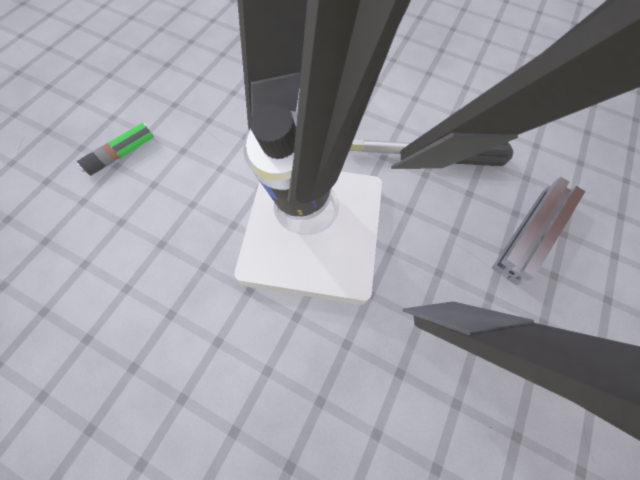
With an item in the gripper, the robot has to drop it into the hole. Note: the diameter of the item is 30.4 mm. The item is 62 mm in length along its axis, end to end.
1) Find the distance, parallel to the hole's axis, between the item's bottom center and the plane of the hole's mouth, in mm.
8 mm
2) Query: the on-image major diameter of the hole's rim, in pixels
58
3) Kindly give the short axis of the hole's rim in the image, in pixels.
51
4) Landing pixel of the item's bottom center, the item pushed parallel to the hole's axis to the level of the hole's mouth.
(303, 201)
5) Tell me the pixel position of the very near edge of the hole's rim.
(307, 231)
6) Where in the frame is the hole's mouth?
(306, 205)
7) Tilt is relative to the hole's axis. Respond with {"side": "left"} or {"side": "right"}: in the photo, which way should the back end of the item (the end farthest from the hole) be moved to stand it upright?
{"side": "right"}
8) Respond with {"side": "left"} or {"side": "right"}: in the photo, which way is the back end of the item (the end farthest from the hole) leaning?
{"side": "left"}
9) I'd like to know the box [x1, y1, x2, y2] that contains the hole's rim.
[277, 180, 335, 231]
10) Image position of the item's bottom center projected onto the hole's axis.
(306, 197)
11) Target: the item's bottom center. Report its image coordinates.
(303, 194)
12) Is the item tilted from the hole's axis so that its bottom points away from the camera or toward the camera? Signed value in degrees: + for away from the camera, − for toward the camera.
7
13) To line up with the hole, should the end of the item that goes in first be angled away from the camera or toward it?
toward
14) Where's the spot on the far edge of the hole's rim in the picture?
(305, 180)
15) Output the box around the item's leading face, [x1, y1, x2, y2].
[279, 171, 328, 217]
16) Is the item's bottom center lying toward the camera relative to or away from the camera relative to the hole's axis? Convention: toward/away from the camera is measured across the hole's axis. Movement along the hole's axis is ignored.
Away
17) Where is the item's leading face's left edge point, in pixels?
(279, 196)
